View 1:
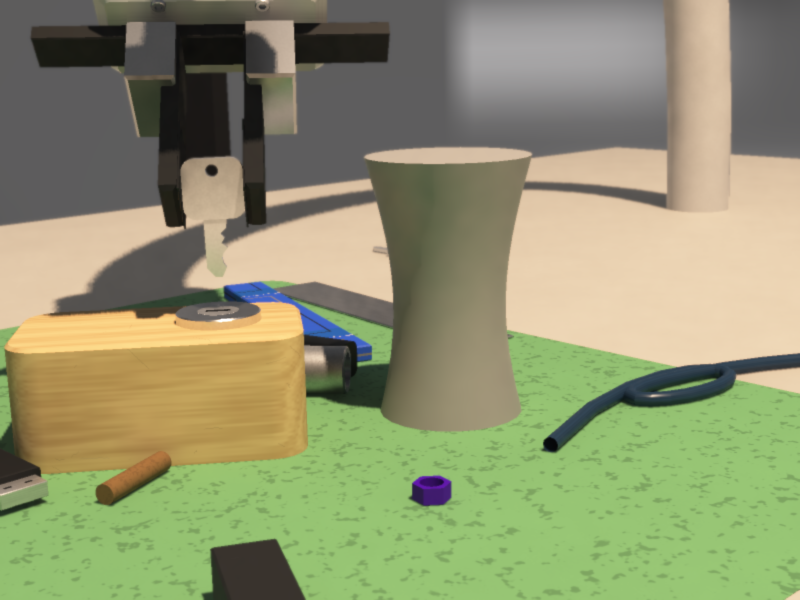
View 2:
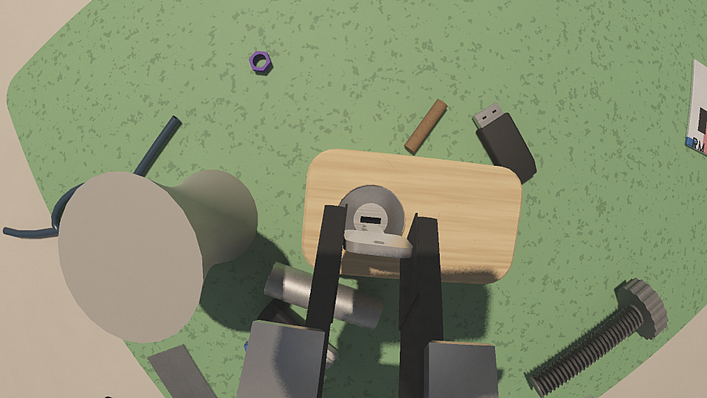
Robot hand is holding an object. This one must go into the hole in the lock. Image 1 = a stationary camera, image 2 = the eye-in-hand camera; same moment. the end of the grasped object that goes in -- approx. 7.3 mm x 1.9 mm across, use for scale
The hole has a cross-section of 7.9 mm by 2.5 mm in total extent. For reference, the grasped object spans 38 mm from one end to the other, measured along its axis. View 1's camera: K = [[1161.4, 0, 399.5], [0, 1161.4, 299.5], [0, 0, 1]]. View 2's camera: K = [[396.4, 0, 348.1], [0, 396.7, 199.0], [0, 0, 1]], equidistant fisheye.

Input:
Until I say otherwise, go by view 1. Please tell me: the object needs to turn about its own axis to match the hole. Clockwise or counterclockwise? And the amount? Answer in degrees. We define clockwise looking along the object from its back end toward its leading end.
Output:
counterclockwise, 1.9 degrees
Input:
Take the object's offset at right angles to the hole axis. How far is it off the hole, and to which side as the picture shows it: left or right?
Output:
1.0 mm to the right
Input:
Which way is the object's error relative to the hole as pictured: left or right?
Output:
Right
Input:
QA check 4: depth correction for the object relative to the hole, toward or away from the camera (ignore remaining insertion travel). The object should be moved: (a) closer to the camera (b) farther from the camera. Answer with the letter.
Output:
a
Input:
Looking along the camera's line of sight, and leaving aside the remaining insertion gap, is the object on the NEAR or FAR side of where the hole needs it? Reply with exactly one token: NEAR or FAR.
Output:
FAR
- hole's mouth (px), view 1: (218, 310)
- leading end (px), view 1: (219, 276)
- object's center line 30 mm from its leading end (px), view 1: (212, 183)
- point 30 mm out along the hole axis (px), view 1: (213, 217)
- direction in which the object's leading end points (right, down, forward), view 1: [0.03, 0.97, 0.24]
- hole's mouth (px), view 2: (370, 220)
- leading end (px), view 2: (369, 226)
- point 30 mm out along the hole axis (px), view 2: (376, 236)
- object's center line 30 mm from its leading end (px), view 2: (377, 244)
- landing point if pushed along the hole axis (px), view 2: (367, 221)
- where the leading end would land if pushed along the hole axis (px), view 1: (221, 309)
